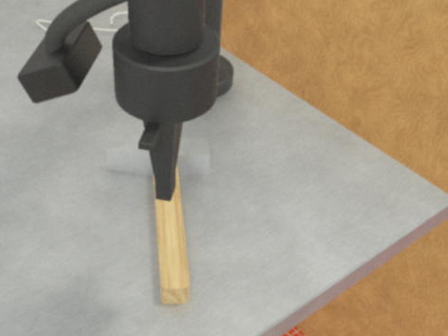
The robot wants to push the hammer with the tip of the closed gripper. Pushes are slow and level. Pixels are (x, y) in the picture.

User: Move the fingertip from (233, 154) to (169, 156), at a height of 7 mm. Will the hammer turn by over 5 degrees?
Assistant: Yes.
